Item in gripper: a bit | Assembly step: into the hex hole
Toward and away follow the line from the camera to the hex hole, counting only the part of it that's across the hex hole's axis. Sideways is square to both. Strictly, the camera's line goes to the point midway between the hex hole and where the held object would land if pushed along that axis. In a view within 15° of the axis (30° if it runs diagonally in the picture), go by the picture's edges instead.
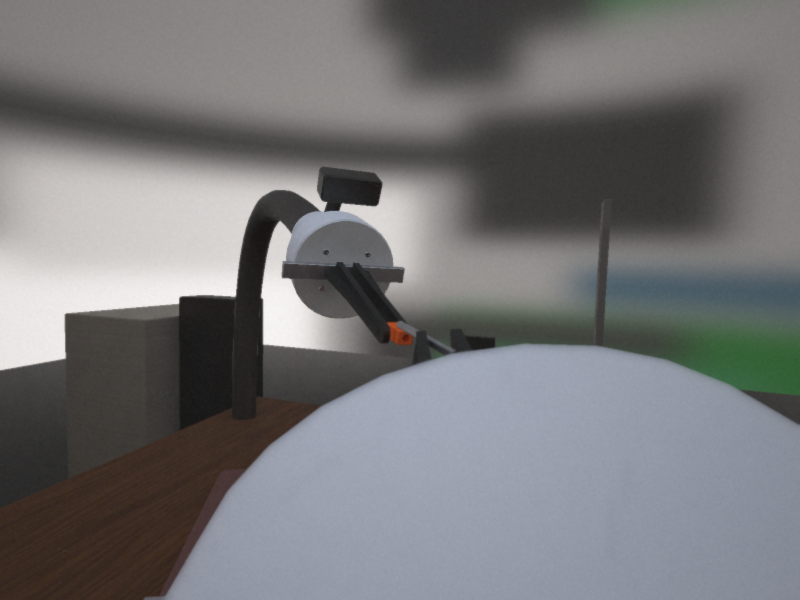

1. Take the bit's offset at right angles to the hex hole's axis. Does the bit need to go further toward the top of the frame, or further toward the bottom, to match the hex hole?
Further toward the bottom
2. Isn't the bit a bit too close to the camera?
Yes
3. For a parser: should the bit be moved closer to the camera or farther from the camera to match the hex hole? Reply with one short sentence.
It should be moved farther from the camera.
